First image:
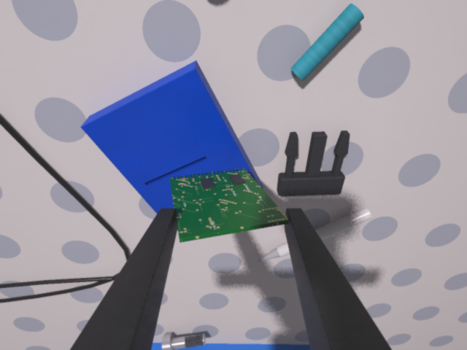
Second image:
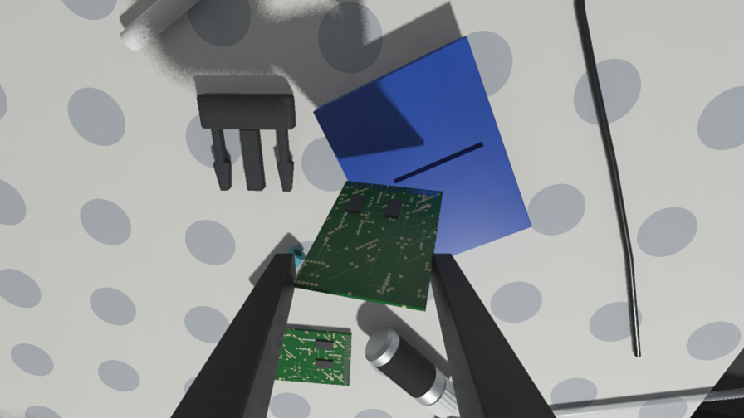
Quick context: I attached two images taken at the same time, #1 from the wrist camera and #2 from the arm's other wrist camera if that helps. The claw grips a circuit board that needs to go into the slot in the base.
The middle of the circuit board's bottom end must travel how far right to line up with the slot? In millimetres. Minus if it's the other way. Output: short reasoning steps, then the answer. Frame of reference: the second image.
Leading end at (393, 187), slot at (437, 163)
Gap along the axis ≈ 12.3 mm
Pushed straight in, it lands at (392, 177)
Its miss has a component of 47.1 px left
Scale that way ≈ 2.42 px/mm
Offset = 47.1 / 2.42 = 19.5 mm
Final answer: 19.5
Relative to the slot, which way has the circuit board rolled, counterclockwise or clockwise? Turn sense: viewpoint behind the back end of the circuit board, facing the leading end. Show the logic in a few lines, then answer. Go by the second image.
Across its leading end, its midline runs from (346, 182) to (442, 192)
Matched to the slot, that would run from (352, 199) to (439, 173)
So it's rolled about 26° clockwise
Final answer: clockwise
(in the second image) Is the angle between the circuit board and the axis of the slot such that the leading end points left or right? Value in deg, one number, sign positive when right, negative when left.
15
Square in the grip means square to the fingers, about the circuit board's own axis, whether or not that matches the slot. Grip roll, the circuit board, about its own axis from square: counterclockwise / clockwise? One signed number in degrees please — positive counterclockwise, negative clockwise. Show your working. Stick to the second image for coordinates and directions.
Across its leading end, its midline runs from (346, 182) to (442, 192)
Square in the fingers, that would run from (346, 180) to (442, 194)
So it's rolled about 2° counterclockwise
Final answer: 2
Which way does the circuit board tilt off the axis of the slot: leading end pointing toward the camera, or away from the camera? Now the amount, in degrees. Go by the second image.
toward, 11°
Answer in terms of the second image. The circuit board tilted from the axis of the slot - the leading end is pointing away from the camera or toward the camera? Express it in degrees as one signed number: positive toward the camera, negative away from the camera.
11
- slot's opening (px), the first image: (175, 171)
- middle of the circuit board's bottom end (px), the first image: (207, 173)
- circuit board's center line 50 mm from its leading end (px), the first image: (232, 222)
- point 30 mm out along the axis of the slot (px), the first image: (168, 208)
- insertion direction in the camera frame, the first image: [-0.05, -0.58, 0.82]
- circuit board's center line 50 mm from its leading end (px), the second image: (361, 282)
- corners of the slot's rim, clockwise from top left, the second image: (393, 179), (482, 141), (483, 146), (395, 183)
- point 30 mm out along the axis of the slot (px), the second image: (449, 187)
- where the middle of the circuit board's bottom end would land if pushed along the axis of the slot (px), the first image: (207, 160)
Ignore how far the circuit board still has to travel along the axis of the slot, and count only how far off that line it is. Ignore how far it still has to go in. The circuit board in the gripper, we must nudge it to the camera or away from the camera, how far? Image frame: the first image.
Away from the camera, 9.4 mm.
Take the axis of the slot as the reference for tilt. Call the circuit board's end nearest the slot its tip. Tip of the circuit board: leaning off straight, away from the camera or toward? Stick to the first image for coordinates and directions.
Away
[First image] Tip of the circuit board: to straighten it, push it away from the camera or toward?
Toward
